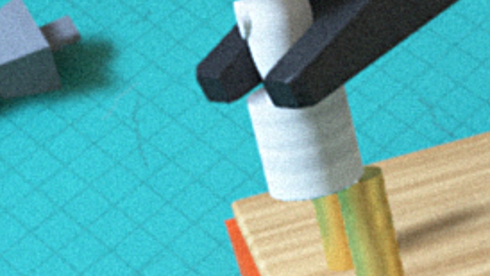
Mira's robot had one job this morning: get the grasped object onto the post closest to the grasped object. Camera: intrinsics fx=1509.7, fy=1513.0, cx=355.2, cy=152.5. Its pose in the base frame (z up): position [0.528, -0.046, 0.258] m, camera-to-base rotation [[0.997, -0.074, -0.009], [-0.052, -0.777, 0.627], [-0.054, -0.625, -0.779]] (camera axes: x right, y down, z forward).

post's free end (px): [357, 175]
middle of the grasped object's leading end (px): [317, 182]
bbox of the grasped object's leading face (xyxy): [270, 164, 364, 201]
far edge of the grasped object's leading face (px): [314, 168]
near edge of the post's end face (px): [359, 182]
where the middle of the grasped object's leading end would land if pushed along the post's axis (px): [322, 206]
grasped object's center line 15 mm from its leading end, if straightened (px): [294, 84]
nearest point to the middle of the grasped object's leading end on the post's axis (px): [352, 152]
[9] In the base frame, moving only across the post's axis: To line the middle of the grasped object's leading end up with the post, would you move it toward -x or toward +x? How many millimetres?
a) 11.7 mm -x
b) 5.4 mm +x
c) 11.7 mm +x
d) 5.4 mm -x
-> b
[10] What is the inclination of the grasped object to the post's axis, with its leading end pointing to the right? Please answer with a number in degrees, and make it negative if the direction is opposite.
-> 0
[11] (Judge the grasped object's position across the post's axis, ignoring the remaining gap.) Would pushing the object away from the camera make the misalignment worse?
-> No
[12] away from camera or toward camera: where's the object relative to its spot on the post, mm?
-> toward camera, 10.5 mm
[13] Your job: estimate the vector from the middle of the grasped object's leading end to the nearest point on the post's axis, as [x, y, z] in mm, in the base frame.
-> [5.4, 9.5, -5.5]
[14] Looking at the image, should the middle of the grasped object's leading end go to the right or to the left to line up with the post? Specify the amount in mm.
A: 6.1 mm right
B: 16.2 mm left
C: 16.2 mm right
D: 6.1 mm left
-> A
